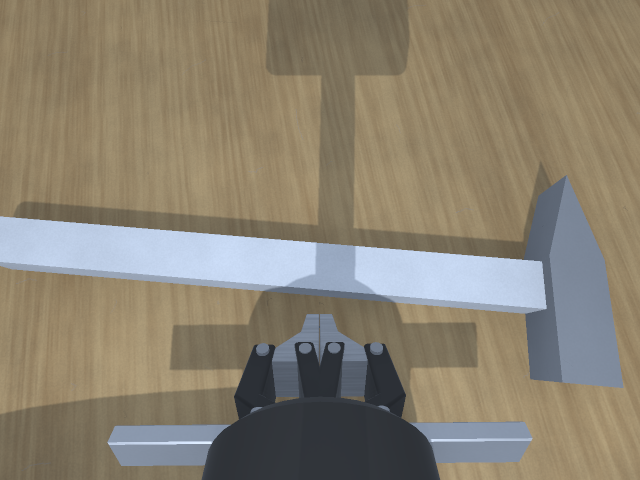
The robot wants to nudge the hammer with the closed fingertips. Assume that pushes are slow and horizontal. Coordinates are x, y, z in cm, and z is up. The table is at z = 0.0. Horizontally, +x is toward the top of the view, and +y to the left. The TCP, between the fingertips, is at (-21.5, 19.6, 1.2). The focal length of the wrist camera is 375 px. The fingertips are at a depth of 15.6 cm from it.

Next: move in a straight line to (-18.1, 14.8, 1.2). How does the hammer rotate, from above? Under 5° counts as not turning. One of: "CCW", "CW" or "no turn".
CW
